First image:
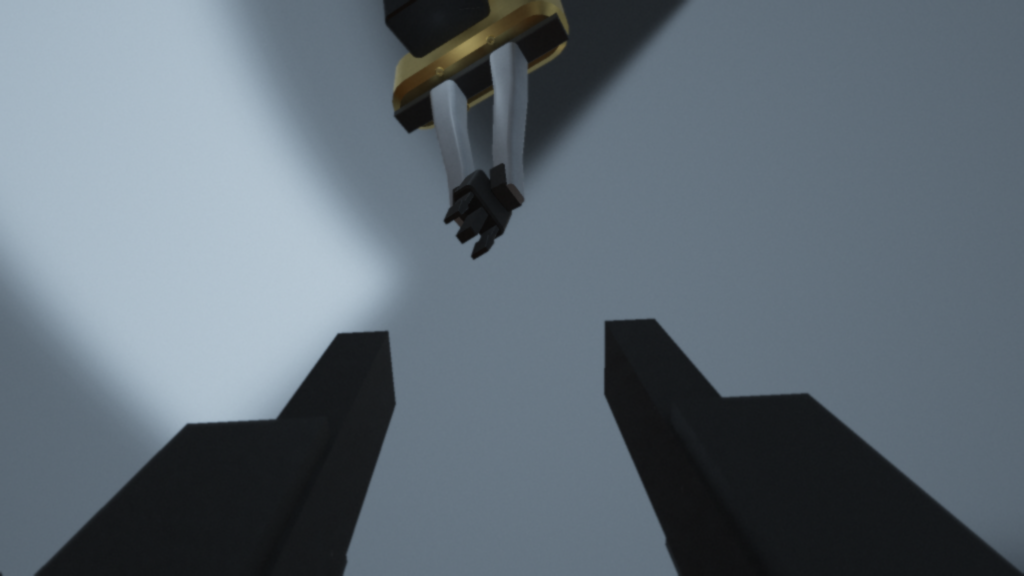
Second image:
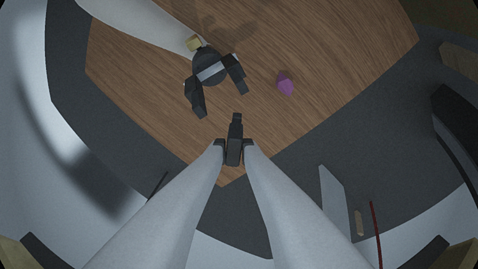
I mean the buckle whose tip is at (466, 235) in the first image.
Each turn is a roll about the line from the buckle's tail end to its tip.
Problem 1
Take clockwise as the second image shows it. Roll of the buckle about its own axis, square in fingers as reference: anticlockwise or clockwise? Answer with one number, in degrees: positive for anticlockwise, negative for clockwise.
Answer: -6
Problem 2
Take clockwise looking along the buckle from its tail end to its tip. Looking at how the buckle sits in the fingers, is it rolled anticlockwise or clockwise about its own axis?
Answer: Clockwise
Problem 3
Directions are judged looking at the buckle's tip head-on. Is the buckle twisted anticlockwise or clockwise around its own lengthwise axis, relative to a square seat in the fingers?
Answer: Anticlockwise
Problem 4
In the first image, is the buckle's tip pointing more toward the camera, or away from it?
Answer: Toward
